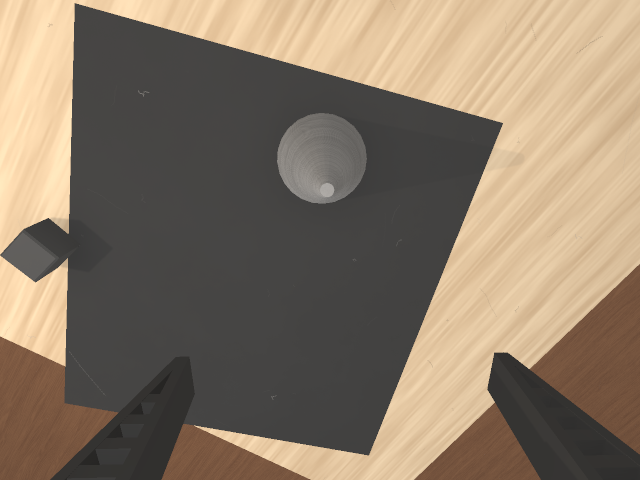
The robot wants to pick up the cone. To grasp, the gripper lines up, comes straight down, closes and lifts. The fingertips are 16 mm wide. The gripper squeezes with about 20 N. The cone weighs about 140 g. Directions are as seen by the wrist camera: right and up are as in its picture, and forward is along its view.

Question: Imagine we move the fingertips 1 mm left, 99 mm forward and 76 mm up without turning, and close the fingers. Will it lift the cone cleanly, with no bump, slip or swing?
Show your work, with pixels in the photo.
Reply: Open fingertips: [245, 191] and [416, 190]
Their height above the table: 80 mm
Way in: clear.
The fingers overlap it by 27 mm from their tips.
Width at the pads: 24 mm
Once gripped, the pads press on it about 15° from head-on.
Weight: about 140 g
Center of mass: [323, 166], 5 mm horizontally from the middle of where it's gripped
The pads can hold that.
Answer: Yes

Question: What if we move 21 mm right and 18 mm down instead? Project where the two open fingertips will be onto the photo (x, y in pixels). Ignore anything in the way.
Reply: [253, 428] and [550, 423]

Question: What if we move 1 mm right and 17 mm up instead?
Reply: [196, 327] and [494, 323]

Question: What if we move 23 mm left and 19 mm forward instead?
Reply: [150, 358] and [411, 354]

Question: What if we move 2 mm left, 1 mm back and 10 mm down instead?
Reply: [184, 404] and [485, 399]
